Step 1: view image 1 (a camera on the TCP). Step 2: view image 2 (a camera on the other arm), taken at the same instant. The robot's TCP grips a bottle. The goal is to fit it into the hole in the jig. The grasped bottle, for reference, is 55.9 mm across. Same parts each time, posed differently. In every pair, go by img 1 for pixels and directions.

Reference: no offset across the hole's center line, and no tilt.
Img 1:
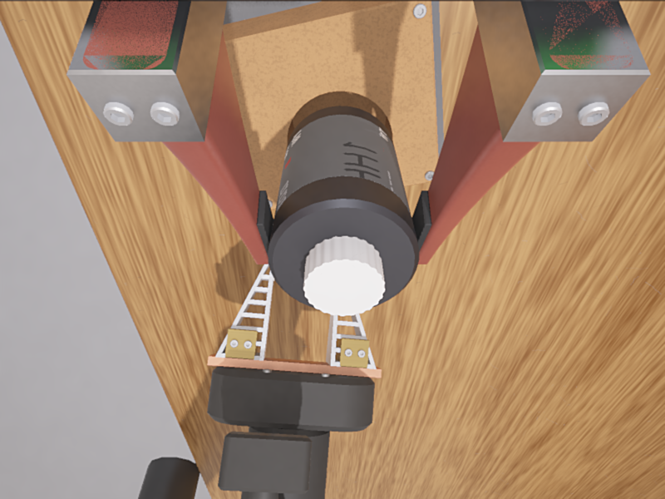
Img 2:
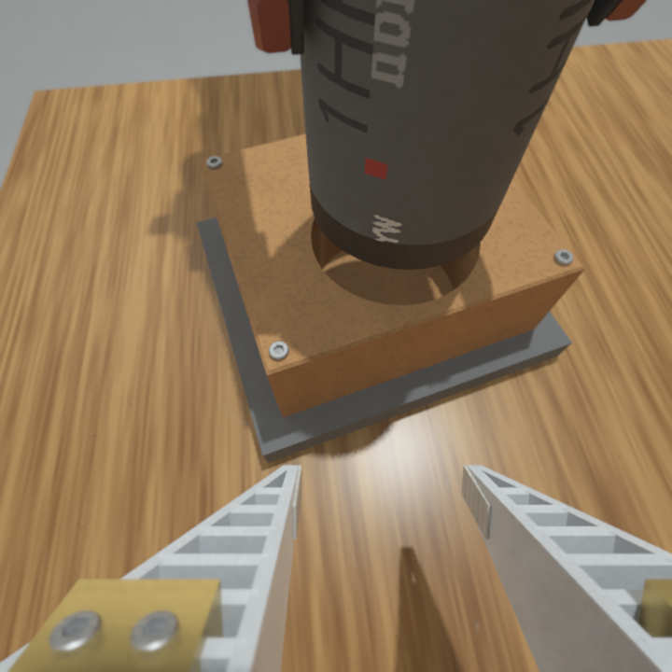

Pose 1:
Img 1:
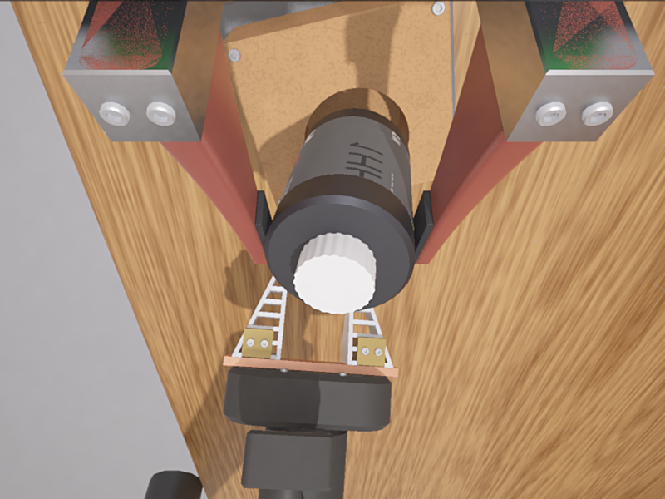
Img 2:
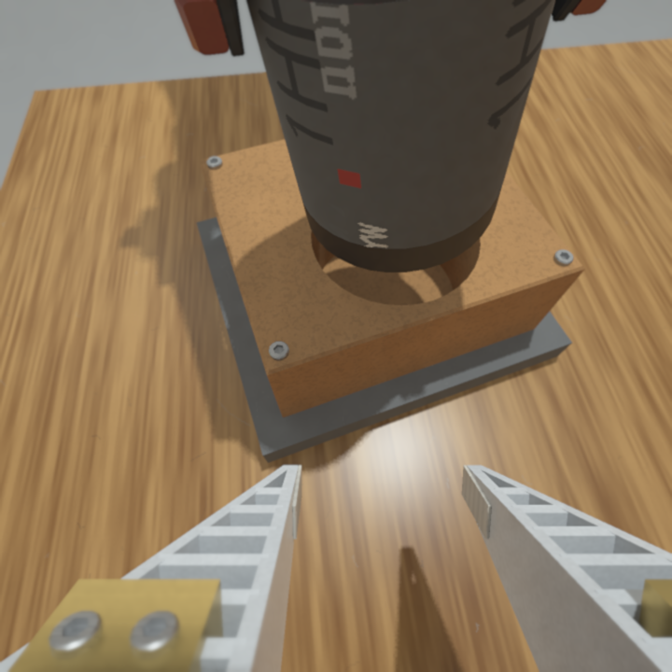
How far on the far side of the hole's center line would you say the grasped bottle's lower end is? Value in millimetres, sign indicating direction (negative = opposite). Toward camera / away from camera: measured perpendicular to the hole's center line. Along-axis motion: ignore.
1.9
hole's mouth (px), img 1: [356, 141]
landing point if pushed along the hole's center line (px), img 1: [353, 145]

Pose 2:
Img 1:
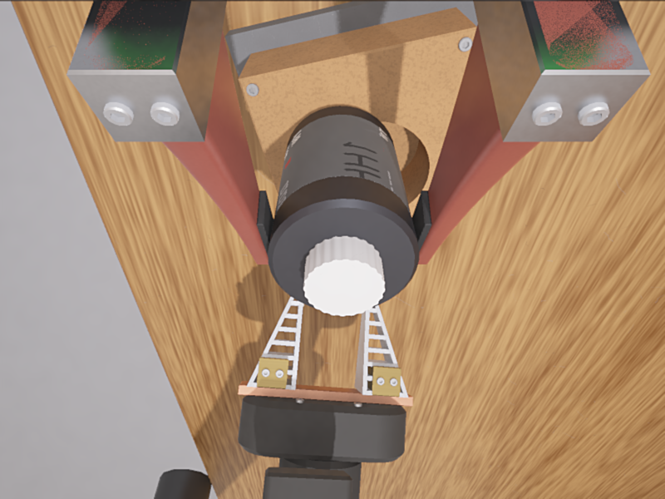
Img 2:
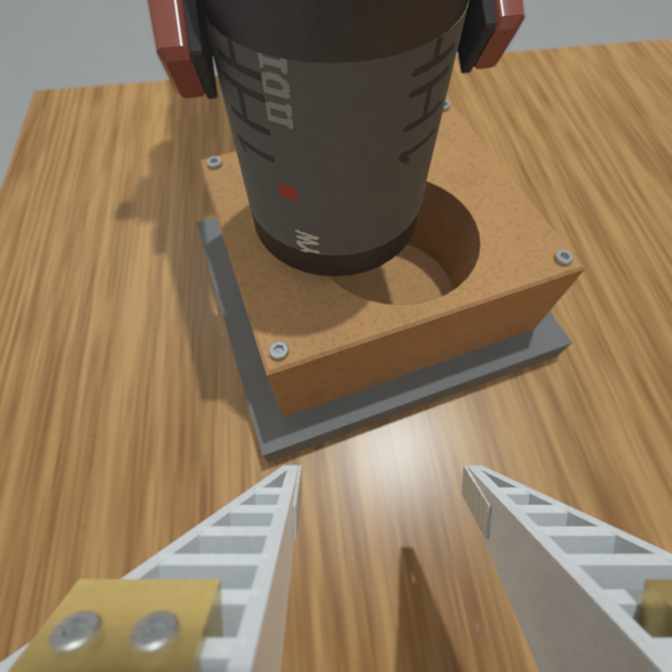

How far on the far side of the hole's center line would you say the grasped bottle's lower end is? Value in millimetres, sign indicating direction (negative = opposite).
-12.6

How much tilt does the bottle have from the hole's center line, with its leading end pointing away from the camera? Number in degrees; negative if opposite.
0
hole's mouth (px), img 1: [375, 173]
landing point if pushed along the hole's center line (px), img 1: [340, 155]

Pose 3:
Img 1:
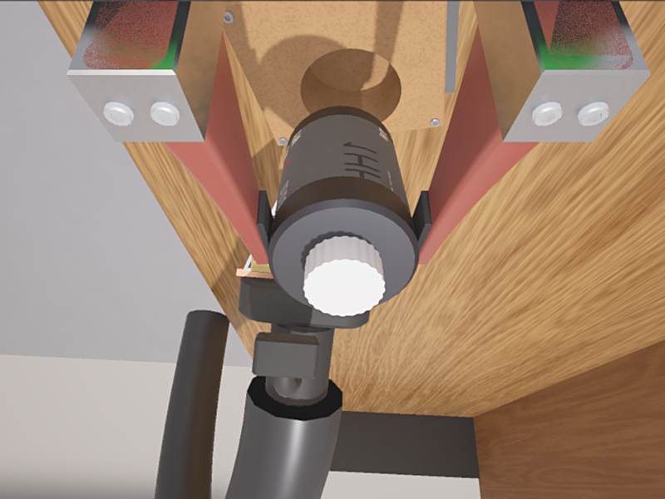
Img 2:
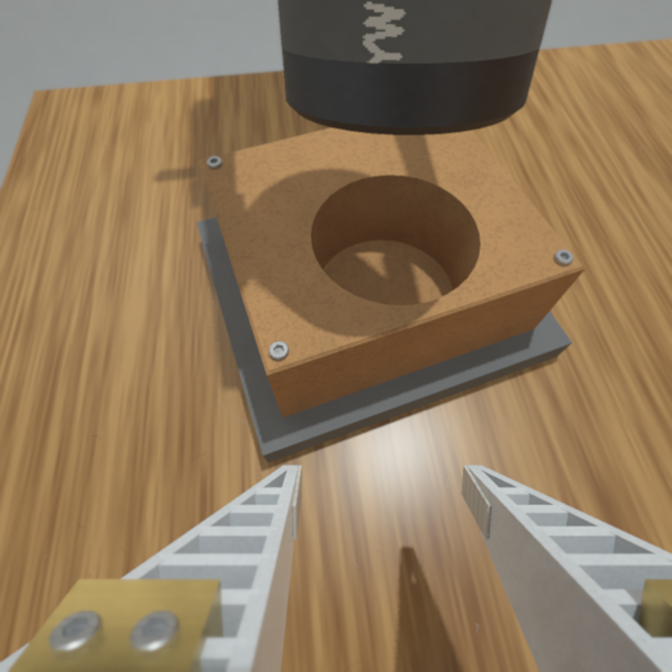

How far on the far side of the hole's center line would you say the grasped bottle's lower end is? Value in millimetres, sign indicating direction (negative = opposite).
0.1

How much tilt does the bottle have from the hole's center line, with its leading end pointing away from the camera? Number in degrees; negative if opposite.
21
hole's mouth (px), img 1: [350, 94]
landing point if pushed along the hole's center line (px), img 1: [343, 93]
